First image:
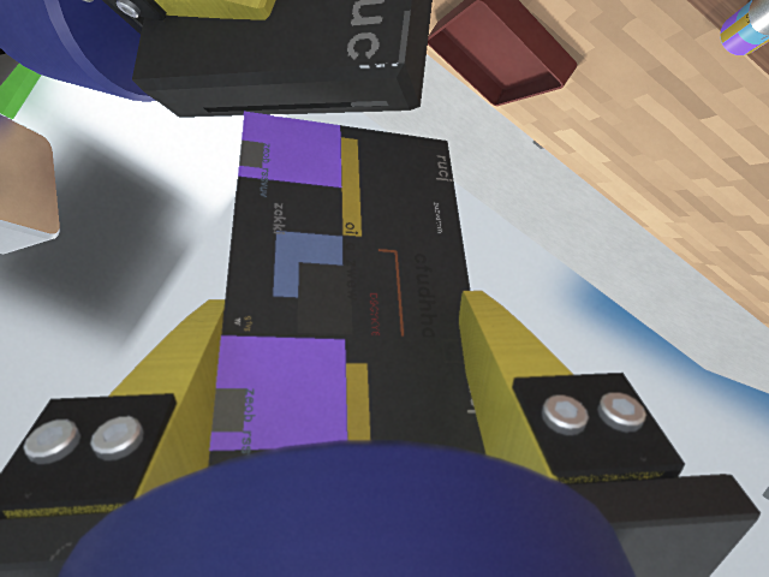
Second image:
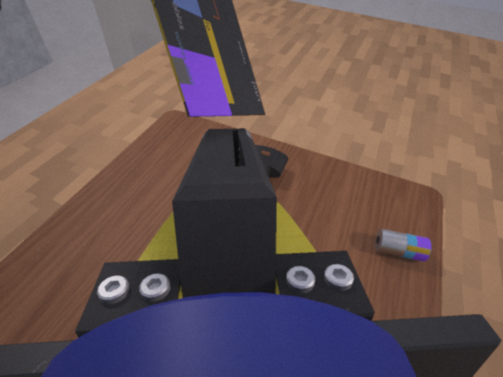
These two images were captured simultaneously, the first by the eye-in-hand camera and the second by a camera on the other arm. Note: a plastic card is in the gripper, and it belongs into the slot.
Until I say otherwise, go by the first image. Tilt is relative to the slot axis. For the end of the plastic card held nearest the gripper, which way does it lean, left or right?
right
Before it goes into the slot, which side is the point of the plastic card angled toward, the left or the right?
It's angled toward the left.
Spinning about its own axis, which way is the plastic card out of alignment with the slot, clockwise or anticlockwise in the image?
It's out clockwise.
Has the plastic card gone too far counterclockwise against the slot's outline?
No
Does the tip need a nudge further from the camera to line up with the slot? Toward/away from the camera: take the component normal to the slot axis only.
yes
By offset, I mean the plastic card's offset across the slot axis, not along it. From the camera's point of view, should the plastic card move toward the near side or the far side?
Toward the far side.
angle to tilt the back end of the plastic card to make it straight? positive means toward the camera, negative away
-20°
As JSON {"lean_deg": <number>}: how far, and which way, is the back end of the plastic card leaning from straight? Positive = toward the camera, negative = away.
{"lean_deg": 20}
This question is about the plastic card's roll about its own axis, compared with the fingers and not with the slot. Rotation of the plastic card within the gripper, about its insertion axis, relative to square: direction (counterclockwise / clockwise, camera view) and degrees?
clockwise, 12°
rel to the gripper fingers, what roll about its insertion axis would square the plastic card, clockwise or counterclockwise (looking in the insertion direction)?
counterclockwise
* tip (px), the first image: (350, 127)
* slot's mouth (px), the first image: (291, 106)
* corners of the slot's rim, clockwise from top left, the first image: (202, 107), (386, 100), (388, 105), (208, 112)
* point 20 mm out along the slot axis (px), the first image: (280, 175)
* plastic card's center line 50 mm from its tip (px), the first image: (356, 300)
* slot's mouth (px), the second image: (237, 143)
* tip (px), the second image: (234, 115)
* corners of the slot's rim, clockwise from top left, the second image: (232, 130), (238, 130), (245, 166), (235, 166)
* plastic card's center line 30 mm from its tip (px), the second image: (210, 33)
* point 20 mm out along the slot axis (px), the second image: (235, 75)
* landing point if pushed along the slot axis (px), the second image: (235, 133)
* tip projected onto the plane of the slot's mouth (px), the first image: (353, 104)
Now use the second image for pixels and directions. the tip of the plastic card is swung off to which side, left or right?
right
